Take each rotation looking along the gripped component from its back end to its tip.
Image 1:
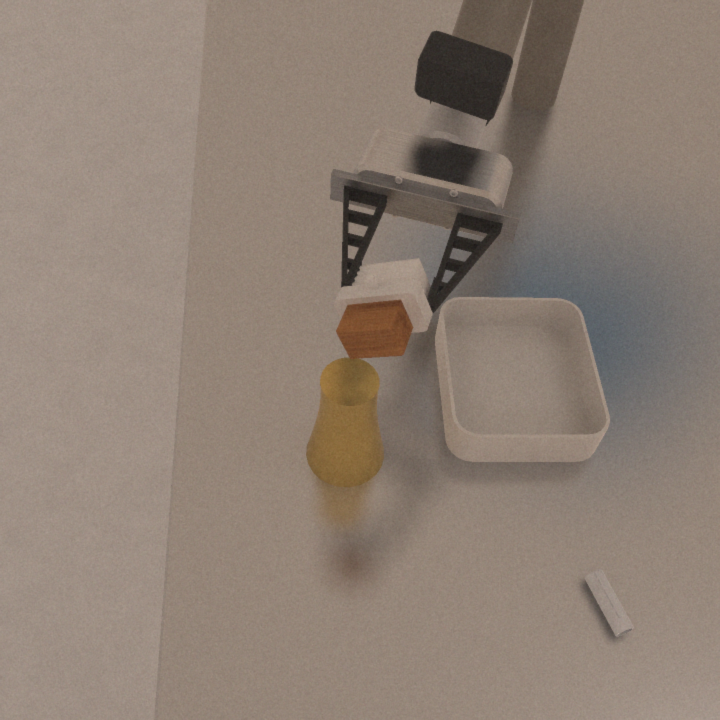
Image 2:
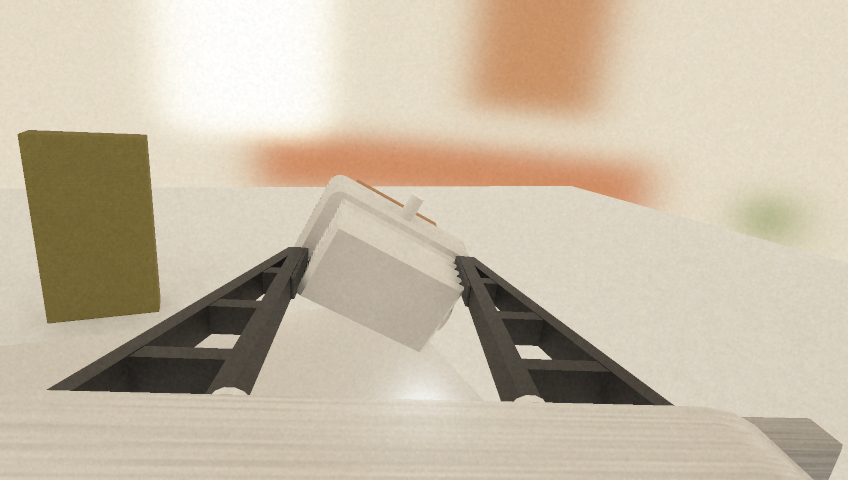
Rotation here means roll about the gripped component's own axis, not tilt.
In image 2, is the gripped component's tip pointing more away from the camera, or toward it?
away
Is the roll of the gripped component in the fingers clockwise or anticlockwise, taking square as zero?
clockwise
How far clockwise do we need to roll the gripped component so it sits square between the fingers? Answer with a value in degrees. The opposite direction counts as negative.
-26
